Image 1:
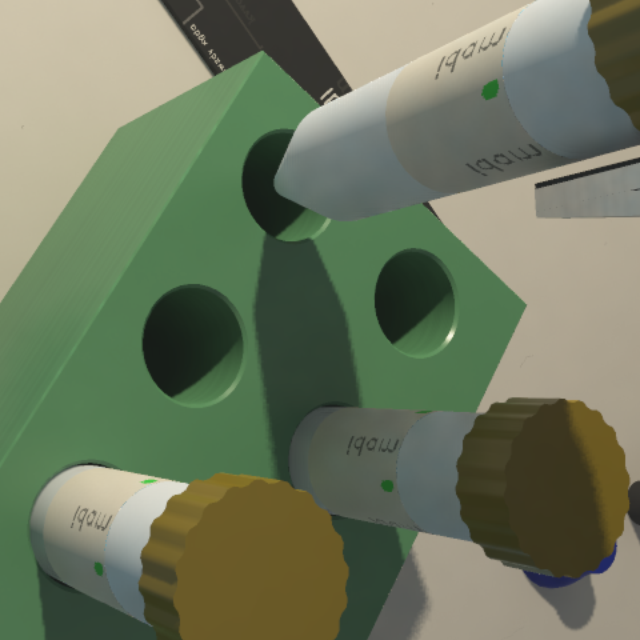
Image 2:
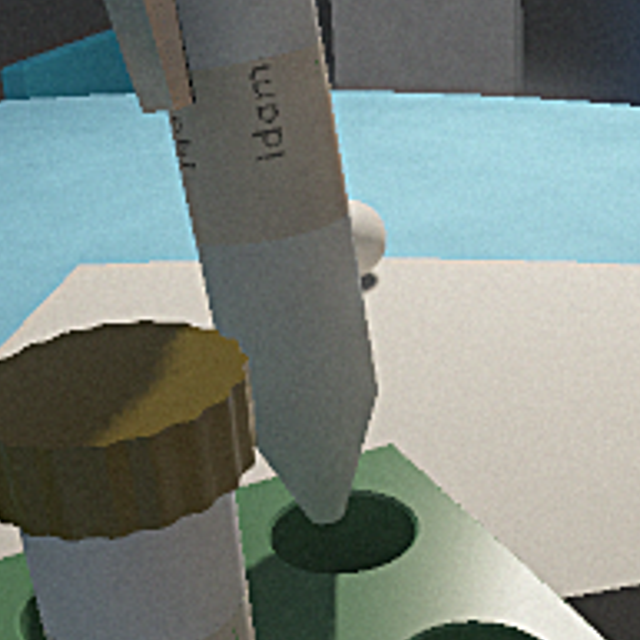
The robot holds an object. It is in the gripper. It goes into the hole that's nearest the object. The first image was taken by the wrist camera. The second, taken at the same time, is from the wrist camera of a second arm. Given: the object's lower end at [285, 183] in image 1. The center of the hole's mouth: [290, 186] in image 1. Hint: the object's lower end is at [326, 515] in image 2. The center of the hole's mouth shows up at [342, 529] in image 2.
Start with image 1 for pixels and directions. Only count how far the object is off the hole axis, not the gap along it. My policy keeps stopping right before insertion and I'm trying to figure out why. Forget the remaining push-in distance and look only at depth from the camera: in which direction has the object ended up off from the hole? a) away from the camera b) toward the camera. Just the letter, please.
b
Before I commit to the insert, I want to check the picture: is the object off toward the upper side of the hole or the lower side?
It's off toward the upper side in the picture.
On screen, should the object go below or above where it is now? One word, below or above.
below
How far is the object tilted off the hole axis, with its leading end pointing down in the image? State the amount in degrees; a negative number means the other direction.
2
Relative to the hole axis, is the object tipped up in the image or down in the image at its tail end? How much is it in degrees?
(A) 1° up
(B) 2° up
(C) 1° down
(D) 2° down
B
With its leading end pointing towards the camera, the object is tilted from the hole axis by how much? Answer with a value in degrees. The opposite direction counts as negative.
-6
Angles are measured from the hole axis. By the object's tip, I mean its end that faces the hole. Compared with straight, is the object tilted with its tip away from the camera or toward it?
It's tilted with its tip away from the camera.
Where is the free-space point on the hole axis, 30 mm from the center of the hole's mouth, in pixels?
[392, 155]
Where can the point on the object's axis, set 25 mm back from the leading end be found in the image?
[356, 157]
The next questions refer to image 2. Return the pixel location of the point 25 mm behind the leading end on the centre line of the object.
[300, 372]
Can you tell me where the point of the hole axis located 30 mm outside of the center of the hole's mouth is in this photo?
[330, 359]
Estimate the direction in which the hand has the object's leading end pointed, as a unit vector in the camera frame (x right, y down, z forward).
[0.16, 0.83, 0.54]
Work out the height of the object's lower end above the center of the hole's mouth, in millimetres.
2.0 mm
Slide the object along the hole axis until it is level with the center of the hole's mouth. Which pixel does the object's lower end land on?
[327, 525]
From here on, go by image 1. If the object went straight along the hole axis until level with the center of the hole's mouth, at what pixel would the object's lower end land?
[280, 185]
